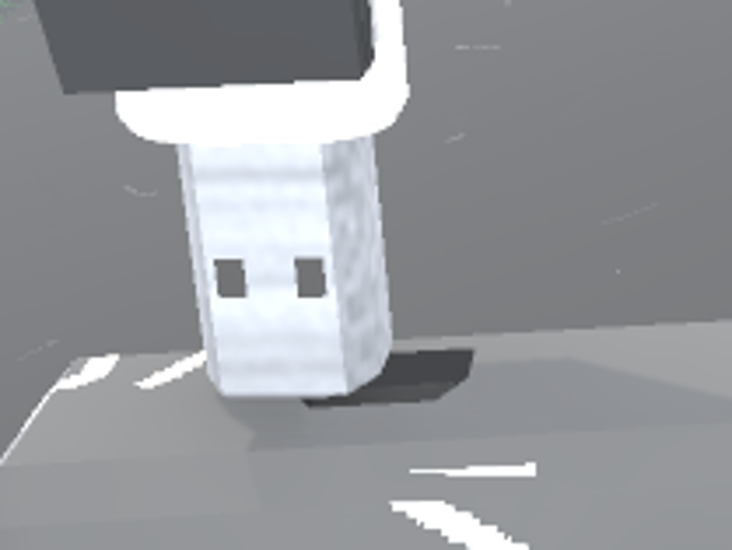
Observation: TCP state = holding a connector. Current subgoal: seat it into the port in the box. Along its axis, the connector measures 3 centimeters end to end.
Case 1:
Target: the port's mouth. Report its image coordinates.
[381, 378]

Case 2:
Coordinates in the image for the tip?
[297, 373]

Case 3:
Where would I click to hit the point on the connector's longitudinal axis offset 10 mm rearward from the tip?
[273, 161]

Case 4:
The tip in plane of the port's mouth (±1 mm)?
yes

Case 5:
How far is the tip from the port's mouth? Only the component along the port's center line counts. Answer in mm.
0.5 mm

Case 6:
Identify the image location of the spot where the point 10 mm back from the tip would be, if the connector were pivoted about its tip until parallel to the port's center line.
[263, 161]

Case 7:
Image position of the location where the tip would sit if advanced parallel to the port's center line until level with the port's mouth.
[299, 383]

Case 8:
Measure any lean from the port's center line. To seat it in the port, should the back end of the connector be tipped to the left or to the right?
left

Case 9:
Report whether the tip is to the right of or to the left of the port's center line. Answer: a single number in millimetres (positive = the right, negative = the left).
-3.8

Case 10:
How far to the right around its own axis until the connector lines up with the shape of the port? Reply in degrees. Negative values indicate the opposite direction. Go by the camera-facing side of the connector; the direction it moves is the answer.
1
